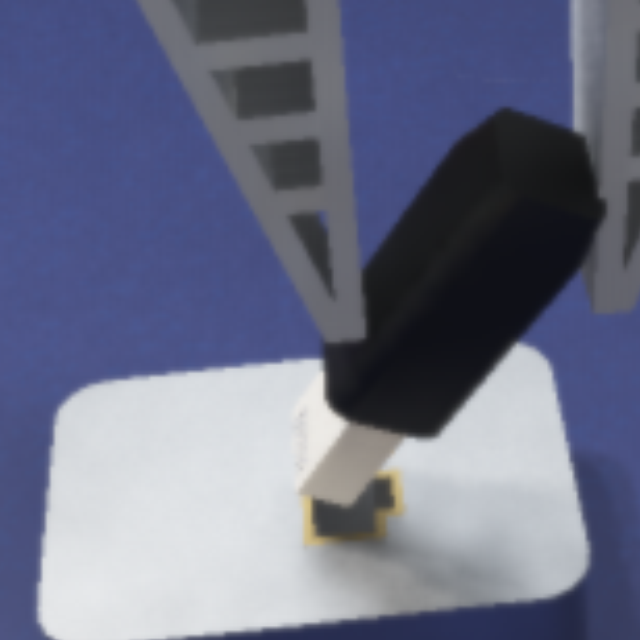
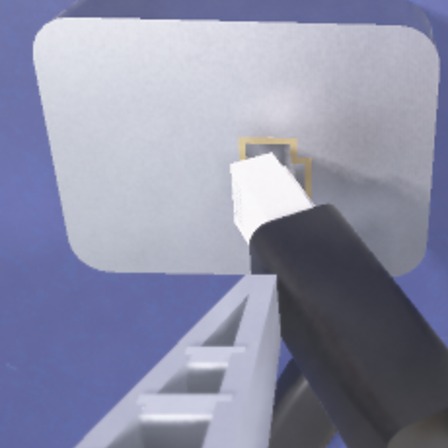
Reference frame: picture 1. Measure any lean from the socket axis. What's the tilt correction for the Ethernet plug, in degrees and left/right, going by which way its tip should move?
29° right

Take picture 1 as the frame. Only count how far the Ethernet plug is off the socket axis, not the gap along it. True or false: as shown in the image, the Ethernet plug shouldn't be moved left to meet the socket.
True

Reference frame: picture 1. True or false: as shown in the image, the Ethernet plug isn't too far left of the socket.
False

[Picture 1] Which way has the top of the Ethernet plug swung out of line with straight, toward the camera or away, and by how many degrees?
Toward the camera, 14°

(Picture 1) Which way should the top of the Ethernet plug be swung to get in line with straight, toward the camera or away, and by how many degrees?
Away from the camera, 14°

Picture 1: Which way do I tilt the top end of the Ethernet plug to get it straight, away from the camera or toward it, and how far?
Away from the camera, 14 degrees

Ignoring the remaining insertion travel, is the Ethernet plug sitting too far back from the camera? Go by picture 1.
Yes.
